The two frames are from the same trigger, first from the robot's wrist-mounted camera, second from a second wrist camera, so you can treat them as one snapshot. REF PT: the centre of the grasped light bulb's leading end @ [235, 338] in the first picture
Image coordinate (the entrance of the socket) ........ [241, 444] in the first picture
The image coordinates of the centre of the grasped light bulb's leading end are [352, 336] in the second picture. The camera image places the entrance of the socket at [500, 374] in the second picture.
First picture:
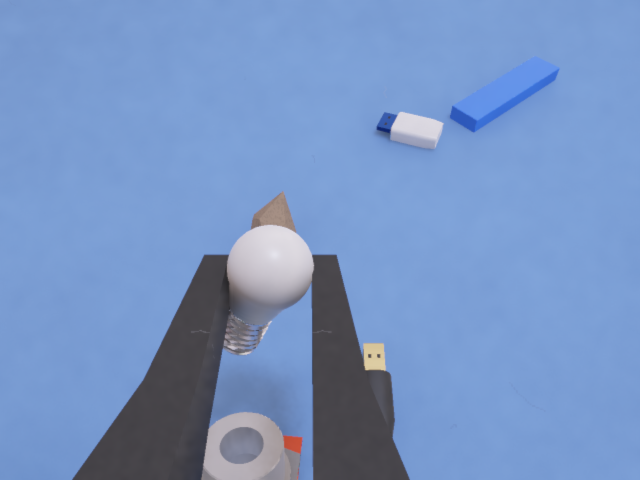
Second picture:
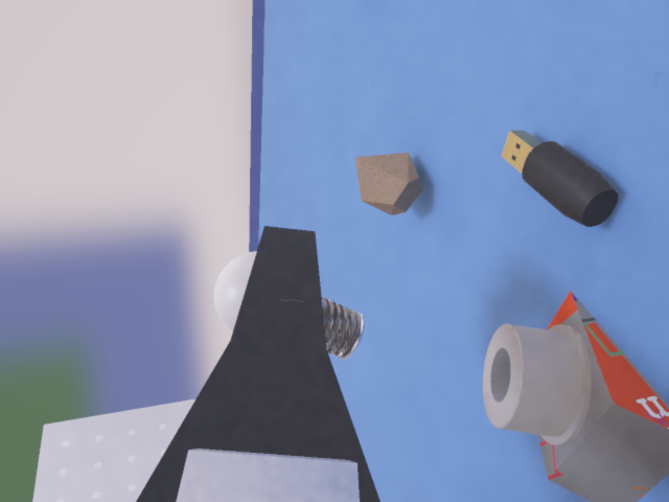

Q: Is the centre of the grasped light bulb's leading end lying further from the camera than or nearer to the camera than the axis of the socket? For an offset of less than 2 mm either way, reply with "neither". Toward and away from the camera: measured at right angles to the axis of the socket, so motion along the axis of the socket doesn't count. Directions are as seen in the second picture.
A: further

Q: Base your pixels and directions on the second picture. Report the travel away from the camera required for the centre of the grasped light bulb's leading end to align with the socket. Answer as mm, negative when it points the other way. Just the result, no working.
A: -3.9

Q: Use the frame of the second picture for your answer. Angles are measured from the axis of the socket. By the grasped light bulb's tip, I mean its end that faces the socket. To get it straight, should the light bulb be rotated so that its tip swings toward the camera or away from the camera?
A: Toward the camera

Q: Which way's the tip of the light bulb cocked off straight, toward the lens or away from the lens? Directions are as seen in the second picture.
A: Away

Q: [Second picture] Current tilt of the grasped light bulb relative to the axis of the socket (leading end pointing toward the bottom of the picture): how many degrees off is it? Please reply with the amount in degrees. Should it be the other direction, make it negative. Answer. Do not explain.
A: 14

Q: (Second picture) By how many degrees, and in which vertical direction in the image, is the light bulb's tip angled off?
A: 14° down

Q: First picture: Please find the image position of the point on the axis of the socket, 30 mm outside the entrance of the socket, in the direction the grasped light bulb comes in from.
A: [234, 378]

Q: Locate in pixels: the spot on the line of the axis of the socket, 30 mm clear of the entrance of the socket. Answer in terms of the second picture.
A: [390, 358]

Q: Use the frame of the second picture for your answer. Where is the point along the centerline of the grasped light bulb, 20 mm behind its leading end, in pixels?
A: [289, 308]

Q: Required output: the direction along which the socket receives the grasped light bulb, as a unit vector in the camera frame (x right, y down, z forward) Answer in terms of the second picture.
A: [0.99, 0.15, 0.01]

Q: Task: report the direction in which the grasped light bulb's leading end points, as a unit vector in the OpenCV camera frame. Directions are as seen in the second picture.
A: [0.86, 0.42, 0.30]

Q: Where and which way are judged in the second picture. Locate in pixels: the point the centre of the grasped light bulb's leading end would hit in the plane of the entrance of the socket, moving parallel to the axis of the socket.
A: [496, 358]

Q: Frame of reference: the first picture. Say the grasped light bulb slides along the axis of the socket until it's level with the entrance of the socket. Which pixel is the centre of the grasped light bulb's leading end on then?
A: [244, 430]
